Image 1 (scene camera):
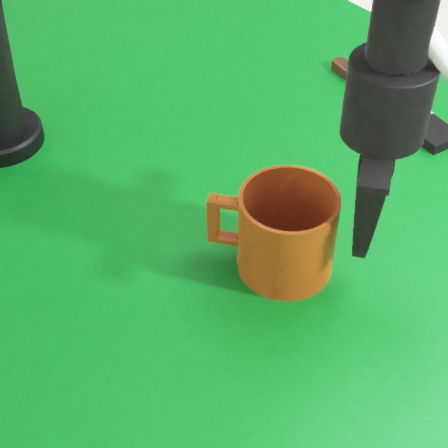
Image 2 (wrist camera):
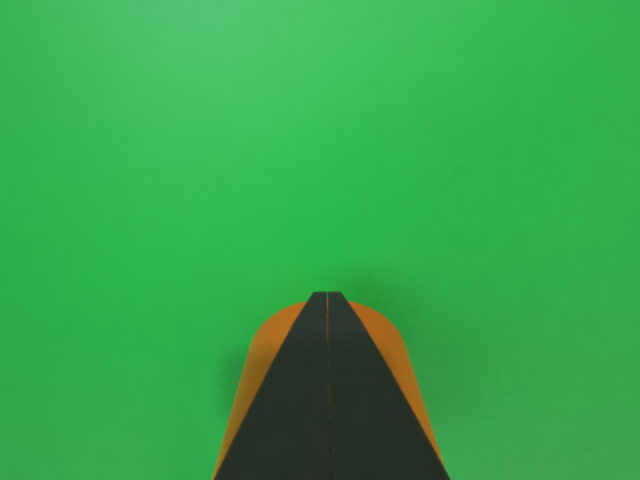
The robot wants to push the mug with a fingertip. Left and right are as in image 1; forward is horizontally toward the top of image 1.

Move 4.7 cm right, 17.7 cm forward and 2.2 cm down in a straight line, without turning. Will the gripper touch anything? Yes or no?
No
